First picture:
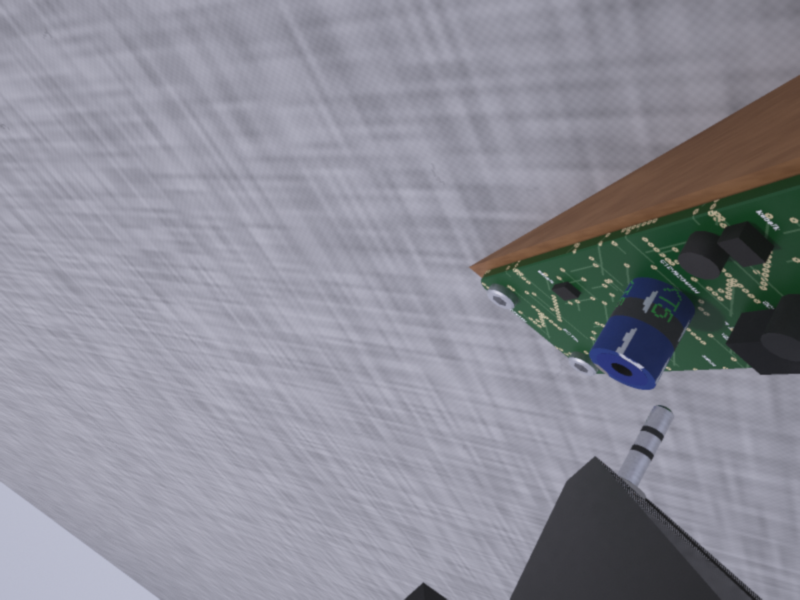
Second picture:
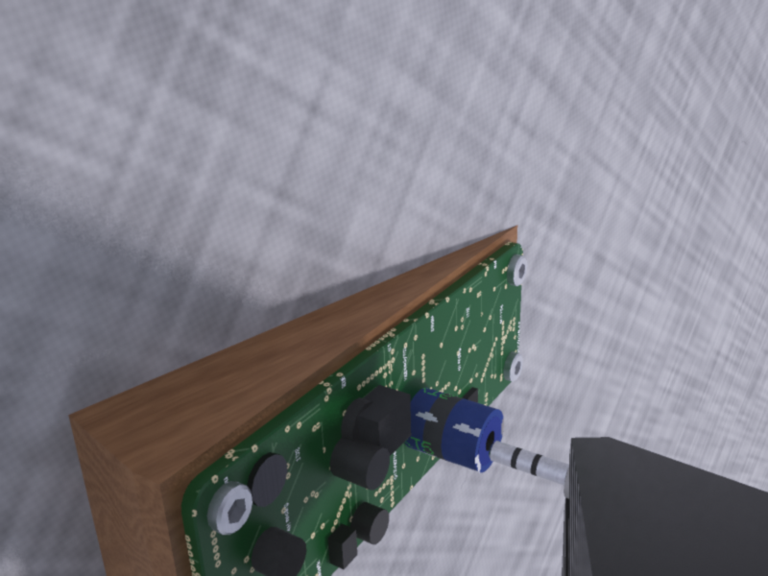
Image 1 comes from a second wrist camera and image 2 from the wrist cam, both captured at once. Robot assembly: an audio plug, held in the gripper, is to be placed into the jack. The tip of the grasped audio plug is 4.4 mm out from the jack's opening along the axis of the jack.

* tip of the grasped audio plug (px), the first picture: (665, 409)
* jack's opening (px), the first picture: (621, 369)
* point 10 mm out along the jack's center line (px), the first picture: (593, 419)
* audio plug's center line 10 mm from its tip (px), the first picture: (636, 463)
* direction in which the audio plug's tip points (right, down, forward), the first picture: [0.54, -0.79, 0.29]
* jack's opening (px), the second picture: (489, 440)
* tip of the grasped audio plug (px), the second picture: (491, 449)
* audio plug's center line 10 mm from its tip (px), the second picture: (548, 468)
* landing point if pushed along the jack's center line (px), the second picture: (468, 442)
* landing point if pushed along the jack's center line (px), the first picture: (677, 386)
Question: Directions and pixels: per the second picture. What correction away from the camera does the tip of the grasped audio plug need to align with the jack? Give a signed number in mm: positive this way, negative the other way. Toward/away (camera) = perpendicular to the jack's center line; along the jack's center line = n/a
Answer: 10
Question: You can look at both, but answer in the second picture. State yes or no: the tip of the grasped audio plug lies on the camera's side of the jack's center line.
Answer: yes
